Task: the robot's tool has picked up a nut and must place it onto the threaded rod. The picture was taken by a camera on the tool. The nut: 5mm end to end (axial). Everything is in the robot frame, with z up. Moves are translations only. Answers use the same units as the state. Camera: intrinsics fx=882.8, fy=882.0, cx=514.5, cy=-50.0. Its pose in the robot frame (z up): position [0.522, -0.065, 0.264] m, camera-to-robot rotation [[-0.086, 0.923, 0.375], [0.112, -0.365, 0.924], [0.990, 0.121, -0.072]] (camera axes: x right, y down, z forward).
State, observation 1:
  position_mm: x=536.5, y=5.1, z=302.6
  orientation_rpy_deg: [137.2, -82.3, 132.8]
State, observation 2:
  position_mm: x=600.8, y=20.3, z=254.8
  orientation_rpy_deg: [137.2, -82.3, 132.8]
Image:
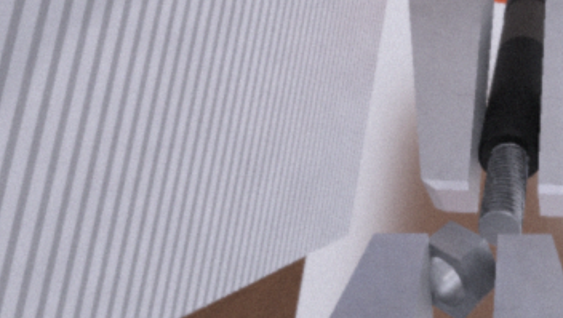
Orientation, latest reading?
[137.2, -82.3, 132.8]
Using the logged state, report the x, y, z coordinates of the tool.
x=600.8, y=20.3, z=254.8
